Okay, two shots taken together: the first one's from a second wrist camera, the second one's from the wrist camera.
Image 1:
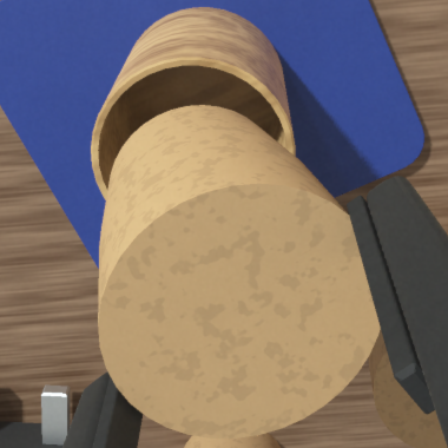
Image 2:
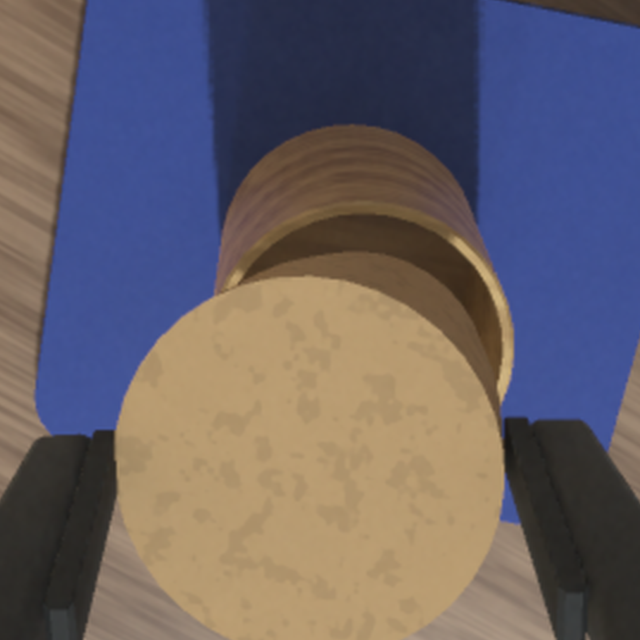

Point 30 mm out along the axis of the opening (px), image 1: [181, 233]
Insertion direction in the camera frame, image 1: [0.00, -0.35, 0.94]
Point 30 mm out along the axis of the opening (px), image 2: [372, 449]
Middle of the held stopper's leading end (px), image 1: [197, 188]
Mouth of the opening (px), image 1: [193, 157]
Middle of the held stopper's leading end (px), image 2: [358, 380]
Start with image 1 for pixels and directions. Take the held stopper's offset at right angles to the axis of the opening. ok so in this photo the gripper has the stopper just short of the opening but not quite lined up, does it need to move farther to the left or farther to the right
farther to the left
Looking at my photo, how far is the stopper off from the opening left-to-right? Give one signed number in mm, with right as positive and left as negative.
+1.4 mm
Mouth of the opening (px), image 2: [361, 353]
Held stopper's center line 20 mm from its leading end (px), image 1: [218, 245]
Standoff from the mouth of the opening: 12.7 mm
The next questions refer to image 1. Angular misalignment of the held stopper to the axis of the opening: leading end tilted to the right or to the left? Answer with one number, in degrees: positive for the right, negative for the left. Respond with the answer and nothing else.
-11
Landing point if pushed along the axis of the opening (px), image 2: [354, 344]
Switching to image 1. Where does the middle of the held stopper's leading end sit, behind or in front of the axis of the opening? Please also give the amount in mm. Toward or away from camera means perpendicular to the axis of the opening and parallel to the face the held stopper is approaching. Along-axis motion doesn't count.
0.2 mm behind
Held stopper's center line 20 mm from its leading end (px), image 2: [334, 423]
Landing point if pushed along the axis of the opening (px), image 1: [200, 159]
